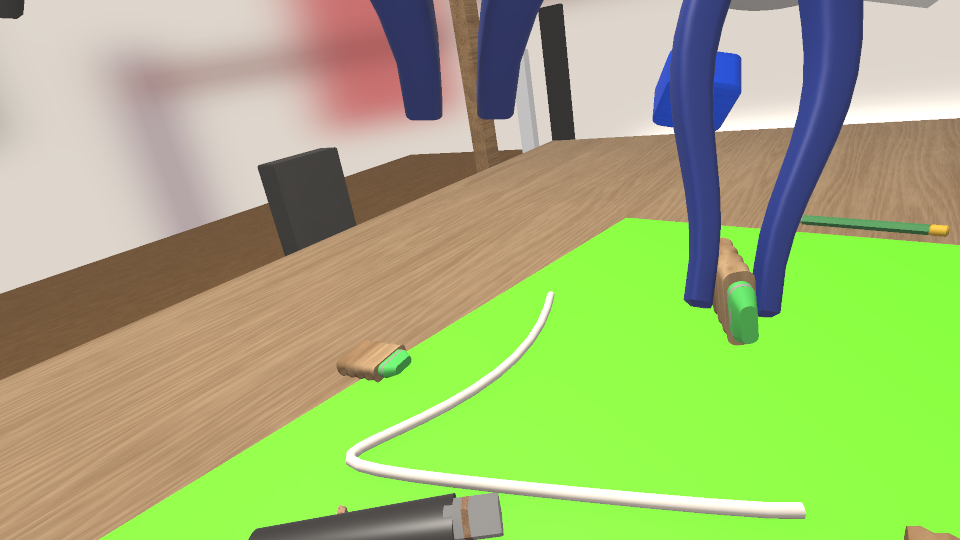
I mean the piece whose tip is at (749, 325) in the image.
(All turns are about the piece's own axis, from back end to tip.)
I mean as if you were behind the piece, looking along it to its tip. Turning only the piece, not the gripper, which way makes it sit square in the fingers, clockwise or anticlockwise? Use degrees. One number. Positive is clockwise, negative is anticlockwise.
-21

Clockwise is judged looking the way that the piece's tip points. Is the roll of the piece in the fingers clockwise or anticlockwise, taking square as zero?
clockwise

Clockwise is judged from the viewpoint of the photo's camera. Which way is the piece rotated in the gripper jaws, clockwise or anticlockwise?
anticlockwise
